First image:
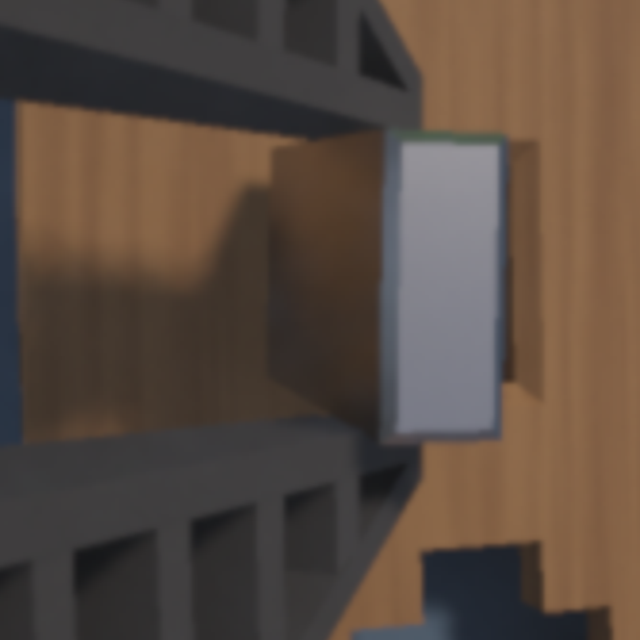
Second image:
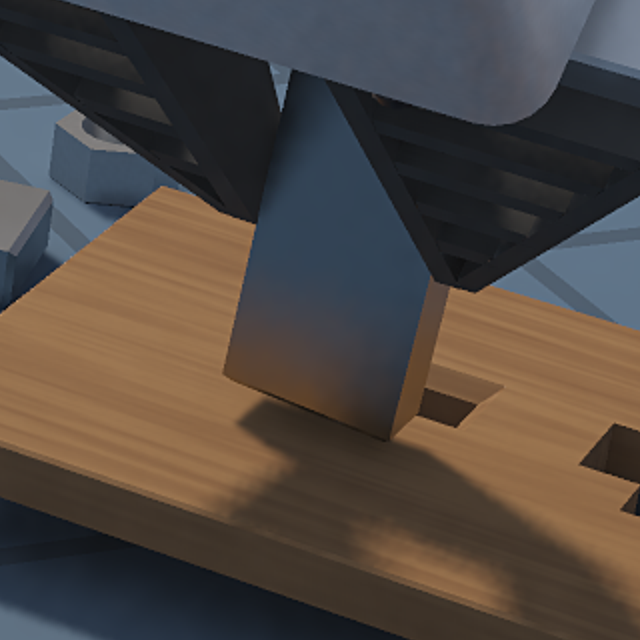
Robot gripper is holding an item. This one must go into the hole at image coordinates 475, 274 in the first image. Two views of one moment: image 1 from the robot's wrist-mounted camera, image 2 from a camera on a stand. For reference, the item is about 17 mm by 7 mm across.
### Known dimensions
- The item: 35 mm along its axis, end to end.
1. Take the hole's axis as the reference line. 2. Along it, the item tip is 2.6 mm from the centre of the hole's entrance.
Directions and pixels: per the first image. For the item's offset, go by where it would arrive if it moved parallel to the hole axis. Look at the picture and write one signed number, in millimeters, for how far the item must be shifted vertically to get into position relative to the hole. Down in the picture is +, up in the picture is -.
+2 mm
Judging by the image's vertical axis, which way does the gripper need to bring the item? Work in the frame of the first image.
Down
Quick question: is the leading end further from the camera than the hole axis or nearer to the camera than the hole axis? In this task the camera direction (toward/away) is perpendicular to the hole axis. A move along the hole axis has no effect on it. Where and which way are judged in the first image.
Nearer
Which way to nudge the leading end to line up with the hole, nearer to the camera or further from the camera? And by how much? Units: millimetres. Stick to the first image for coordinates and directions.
Further, 14 mm
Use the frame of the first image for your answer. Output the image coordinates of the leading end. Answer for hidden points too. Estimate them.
(311,262)
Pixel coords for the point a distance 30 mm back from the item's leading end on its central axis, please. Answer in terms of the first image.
(422,283)
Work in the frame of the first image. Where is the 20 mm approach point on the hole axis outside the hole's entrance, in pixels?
(567,269)
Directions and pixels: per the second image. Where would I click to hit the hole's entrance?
(380,374)
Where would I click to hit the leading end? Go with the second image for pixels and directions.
(318,400)
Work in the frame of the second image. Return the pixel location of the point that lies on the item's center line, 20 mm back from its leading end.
(363,211)
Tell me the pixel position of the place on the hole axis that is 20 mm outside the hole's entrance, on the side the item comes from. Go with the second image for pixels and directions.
(412,186)
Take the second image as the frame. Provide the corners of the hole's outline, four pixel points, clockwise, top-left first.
(279,361), (309,333), (481,387), (452,417)
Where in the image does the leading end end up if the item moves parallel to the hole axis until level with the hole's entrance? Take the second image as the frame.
(314,425)
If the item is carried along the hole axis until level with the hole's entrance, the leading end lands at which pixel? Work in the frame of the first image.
(304,263)
